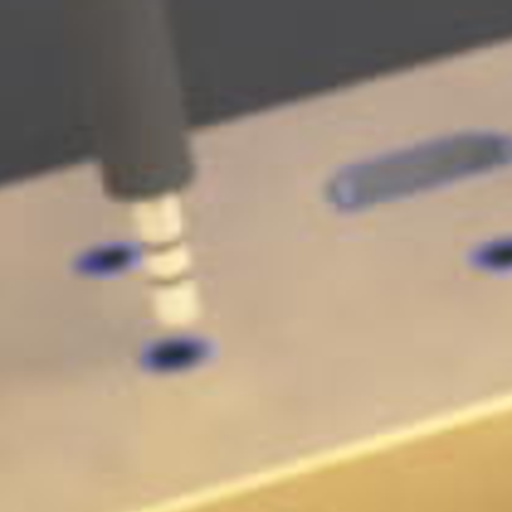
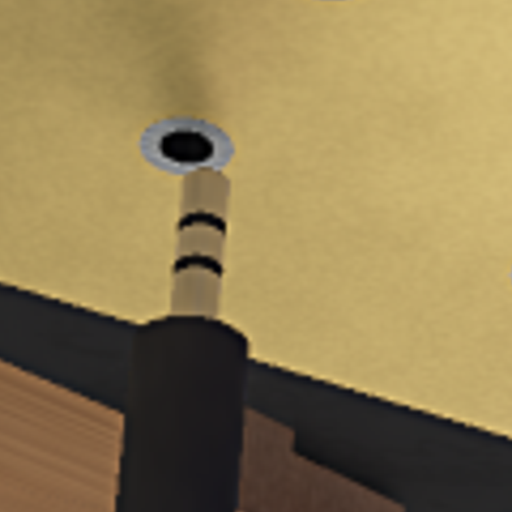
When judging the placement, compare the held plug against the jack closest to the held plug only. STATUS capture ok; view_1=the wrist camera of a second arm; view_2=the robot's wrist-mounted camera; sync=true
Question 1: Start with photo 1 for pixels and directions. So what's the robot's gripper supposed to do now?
Shift the held plug 1.1 mm left and 1.4 mm closer to the camera. Then push it straight in.
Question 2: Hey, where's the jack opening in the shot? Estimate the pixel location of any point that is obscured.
(173,355)
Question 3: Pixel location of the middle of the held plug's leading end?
(178,319)
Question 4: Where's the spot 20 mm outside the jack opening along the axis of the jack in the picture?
(132,157)
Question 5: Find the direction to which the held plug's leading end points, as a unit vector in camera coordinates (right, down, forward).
[0.16, 0.84, 0.52]
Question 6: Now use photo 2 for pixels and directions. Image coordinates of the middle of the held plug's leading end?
(206,176)
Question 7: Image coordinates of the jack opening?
(186,147)
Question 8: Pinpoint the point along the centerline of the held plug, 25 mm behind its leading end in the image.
(178,488)
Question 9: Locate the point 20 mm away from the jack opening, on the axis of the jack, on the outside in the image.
(163,388)
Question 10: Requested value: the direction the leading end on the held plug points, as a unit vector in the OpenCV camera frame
[0.09, -0.94, 0.33]
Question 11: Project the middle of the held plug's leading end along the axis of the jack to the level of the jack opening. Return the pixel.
(209,144)
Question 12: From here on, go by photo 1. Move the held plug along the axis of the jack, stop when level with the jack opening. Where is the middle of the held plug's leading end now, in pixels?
(184,345)
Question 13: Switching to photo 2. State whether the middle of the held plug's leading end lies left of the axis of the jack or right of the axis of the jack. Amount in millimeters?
Right, 1.7 mm
